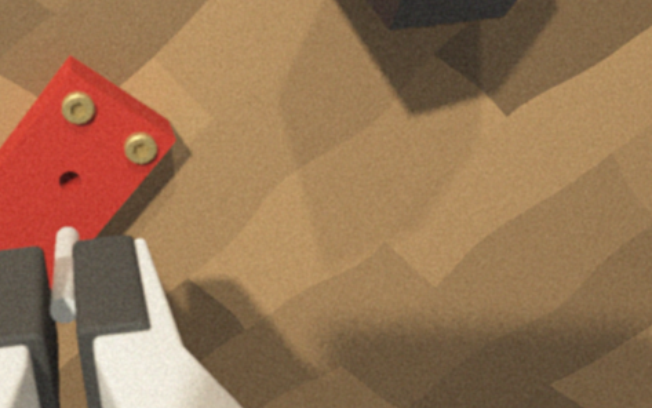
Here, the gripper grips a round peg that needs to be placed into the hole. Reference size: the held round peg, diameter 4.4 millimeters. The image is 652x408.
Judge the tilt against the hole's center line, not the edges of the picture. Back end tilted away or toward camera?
toward
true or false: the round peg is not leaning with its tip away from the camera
false
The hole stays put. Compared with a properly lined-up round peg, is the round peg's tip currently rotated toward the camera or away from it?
The tip is rotated 11° away from the camera.
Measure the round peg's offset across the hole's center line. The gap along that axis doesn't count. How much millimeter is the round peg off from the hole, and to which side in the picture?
1.0 mm to the left
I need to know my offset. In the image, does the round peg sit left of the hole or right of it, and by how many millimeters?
Left of it, 1.0 mm
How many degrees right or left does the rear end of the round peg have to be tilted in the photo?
2° right.
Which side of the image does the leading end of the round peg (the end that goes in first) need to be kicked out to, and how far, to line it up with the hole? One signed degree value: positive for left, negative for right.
2°
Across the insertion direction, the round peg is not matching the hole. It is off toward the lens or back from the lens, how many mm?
Back from the lens, 2.0 mm.
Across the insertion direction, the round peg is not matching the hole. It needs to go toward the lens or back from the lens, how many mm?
Toward the lens, 2.0 mm.
